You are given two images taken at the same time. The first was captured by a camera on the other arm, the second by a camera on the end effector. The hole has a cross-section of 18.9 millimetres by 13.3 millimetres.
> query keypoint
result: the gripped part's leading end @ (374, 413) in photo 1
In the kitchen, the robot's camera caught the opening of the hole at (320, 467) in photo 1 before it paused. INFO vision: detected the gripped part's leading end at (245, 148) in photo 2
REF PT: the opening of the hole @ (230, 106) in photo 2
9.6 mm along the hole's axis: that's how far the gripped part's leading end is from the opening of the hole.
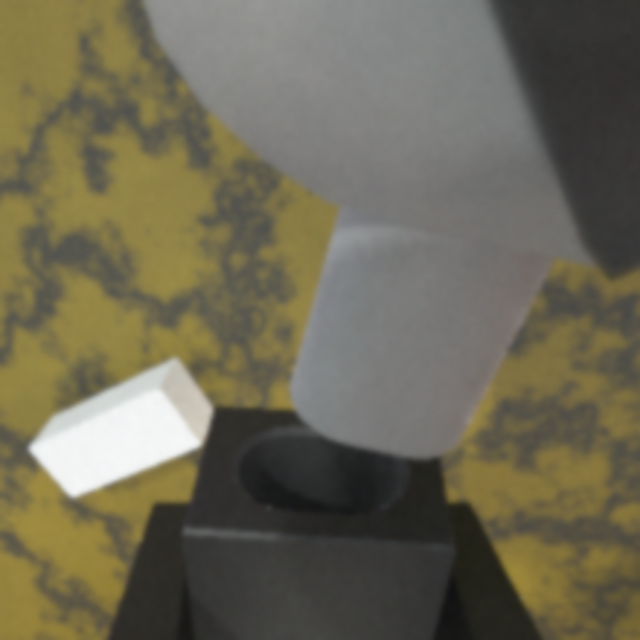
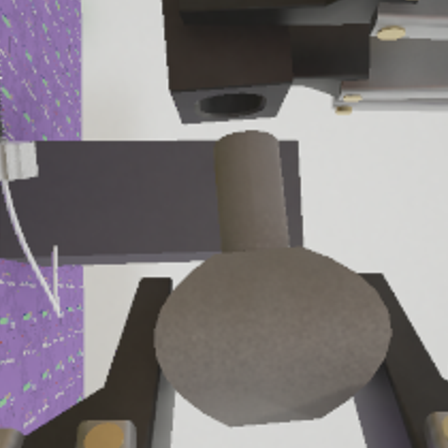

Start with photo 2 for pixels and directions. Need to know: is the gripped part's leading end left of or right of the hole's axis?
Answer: right
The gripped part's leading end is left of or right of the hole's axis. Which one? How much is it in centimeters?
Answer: right, 0.2 cm
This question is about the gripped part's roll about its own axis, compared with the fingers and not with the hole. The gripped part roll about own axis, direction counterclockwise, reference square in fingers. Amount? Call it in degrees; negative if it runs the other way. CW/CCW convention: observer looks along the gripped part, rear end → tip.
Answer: +1
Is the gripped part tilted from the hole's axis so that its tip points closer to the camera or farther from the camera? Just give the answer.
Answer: farther
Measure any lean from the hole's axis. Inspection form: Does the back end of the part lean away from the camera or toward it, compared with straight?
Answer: The back end leans 12° toward the camera.
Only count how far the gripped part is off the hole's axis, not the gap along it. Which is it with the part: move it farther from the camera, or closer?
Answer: Move it farther from the camera, 5 mm.
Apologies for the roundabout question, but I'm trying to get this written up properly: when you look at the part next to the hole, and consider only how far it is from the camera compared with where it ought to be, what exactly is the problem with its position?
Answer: It's too close to the camera
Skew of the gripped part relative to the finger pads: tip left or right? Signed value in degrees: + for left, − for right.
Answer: +4
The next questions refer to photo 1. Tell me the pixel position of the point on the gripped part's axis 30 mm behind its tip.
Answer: (498, 99)
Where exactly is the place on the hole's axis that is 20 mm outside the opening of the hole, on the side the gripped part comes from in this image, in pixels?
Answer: (329, 310)
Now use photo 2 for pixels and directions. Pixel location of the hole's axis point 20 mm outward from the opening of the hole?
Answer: (238, 202)
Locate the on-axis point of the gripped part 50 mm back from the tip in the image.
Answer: (270, 412)
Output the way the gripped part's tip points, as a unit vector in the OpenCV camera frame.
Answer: [-0.09, -0.98, 0.20]
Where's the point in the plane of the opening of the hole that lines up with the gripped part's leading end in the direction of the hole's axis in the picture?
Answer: (241, 99)
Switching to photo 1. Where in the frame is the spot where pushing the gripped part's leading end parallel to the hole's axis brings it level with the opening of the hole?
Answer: (366, 481)
